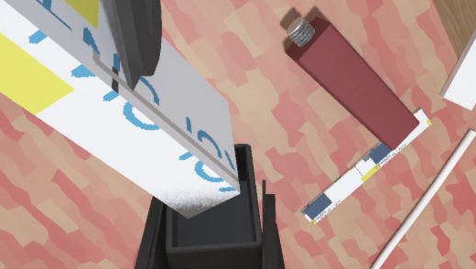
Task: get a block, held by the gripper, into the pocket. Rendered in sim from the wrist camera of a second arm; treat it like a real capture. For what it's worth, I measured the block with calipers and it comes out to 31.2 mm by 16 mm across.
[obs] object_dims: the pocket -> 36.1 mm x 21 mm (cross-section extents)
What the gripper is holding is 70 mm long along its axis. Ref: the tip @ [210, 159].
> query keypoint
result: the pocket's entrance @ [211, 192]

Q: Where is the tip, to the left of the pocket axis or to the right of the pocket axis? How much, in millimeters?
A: 0 mm
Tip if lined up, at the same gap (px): [210, 172]
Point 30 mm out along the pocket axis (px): [203, 100]
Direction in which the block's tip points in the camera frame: [0.52, 0.42, 0.75]
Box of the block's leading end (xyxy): [185, 107, 239, 216]
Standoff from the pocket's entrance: 7 mm
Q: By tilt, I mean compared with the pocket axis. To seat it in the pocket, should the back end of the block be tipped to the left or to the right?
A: right
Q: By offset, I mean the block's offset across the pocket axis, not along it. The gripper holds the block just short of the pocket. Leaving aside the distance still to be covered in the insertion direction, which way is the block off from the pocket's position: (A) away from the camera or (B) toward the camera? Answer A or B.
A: A
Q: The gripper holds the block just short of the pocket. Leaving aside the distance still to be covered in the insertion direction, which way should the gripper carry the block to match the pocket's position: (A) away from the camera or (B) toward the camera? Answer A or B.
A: B
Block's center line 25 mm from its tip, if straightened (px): [203, 79]
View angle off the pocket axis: 44.9°
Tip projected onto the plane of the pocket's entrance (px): [212, 180]
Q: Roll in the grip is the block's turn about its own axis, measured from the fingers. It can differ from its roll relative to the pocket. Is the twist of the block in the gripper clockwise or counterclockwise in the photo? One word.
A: counterclockwise
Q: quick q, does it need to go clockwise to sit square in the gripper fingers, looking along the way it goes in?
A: yes
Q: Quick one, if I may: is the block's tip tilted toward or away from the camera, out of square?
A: Away
